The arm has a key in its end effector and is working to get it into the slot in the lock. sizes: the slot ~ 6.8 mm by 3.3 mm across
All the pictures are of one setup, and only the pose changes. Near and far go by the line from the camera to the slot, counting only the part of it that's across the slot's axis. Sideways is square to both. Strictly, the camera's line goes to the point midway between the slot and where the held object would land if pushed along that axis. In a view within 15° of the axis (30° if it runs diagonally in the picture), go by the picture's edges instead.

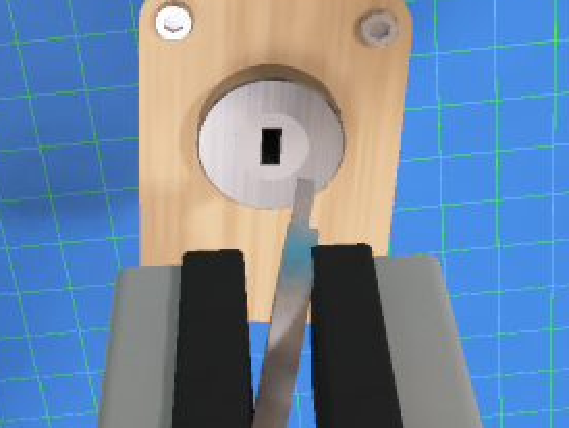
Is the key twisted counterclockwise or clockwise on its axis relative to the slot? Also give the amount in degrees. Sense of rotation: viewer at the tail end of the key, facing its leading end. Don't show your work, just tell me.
6 degrees clockwise
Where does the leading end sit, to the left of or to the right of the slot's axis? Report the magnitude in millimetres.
4.7 mm right
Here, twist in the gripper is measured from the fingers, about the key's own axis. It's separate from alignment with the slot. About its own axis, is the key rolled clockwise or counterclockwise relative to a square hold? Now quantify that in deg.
11 degrees clockwise
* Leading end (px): (305, 184)

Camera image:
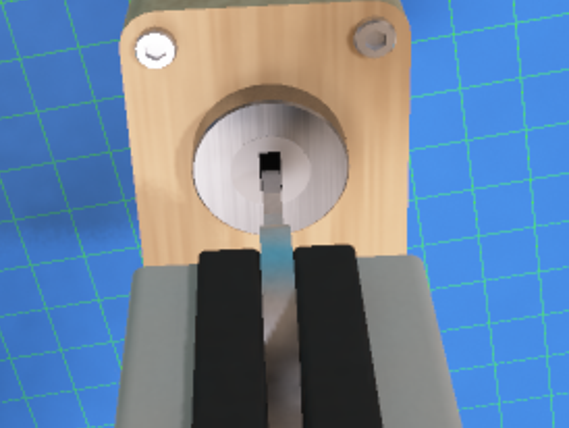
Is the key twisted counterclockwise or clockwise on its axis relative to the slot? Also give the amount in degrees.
0 degrees
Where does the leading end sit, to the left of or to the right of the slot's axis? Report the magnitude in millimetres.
0.0 mm
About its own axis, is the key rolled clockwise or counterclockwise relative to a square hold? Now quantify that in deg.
0 degrees
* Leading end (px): (270, 175)

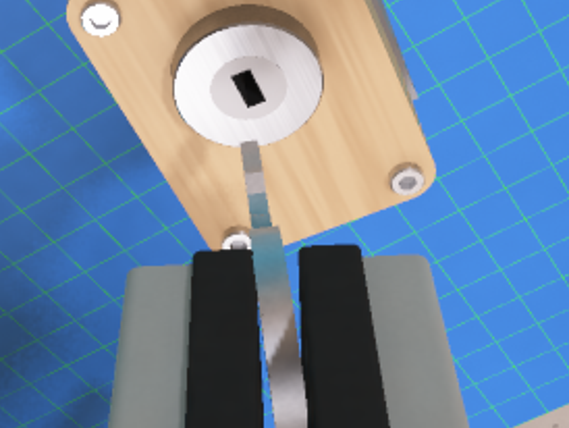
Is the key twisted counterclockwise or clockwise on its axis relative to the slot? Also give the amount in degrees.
18 degrees clockwise
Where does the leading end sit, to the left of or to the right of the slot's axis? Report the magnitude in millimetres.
1.0 mm left
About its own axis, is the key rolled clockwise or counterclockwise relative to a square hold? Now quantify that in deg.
3 degrees counterclockwise
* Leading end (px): (249, 145)

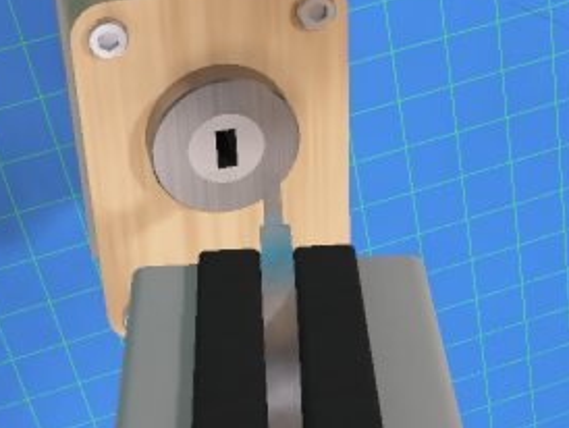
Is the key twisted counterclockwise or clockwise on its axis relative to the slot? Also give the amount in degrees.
0 degrees
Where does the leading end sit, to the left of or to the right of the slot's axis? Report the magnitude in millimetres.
4.4 mm right
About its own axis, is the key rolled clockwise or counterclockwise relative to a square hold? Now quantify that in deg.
0 degrees
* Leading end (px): (270, 175)
